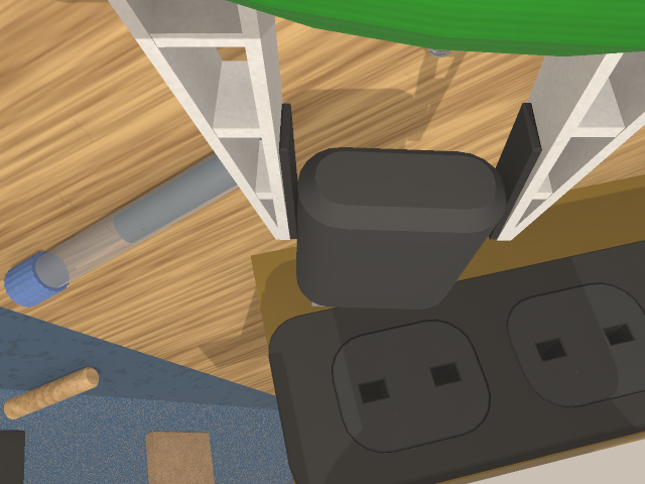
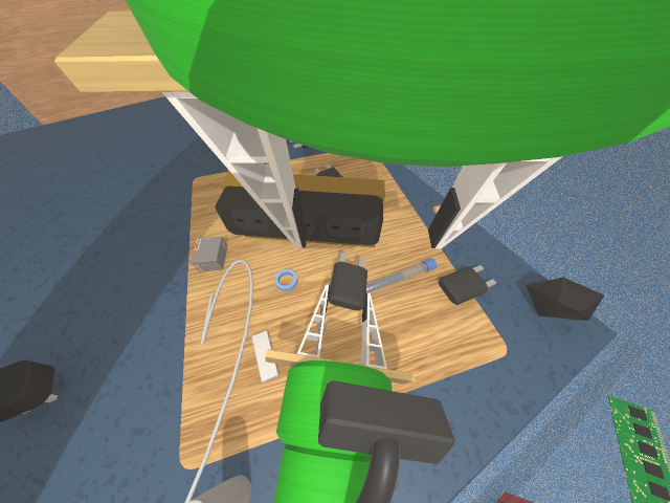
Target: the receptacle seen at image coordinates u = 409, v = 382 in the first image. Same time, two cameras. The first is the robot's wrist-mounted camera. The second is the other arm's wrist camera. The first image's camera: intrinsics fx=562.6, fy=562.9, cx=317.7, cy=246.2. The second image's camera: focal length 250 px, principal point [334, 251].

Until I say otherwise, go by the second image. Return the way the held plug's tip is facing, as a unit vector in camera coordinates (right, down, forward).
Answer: [0.15, -0.75, 0.64]
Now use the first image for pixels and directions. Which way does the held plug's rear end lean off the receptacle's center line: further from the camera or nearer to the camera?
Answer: Nearer
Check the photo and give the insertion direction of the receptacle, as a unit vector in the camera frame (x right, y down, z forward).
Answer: [0.02, 0.49, 0.87]
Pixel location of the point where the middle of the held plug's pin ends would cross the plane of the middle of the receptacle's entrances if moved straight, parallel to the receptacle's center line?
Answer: [360, 333]
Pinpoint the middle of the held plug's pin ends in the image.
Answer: [364, 301]
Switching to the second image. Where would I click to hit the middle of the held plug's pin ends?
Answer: [352, 256]
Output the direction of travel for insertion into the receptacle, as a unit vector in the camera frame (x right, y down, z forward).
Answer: [0.11, -0.81, 0.58]
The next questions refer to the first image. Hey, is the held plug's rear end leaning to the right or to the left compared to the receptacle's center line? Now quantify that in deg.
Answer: Right, 5 deg
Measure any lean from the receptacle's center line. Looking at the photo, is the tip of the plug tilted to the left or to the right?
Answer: To the left.
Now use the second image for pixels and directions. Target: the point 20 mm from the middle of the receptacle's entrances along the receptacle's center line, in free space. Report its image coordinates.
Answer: [344, 242]
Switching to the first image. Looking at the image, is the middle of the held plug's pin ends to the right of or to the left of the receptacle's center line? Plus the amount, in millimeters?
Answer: Left, 18 mm
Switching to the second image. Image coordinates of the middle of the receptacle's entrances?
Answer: [345, 228]
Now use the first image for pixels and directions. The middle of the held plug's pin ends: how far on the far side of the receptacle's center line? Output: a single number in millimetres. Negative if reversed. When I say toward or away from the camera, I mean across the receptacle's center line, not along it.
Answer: 11
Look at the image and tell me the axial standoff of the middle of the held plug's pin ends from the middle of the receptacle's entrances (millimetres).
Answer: 24 mm
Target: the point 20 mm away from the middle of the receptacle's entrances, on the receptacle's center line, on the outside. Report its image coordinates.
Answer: [419, 361]
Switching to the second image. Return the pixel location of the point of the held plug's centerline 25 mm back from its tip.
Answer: [350, 274]
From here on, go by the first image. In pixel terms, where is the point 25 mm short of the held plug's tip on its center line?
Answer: [376, 264]
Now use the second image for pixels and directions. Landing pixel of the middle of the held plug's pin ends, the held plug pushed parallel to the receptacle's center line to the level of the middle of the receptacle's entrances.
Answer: [354, 239]
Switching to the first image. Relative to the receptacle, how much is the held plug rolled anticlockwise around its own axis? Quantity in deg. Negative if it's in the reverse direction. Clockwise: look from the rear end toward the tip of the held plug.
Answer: -14
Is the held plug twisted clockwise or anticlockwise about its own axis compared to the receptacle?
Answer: Clockwise
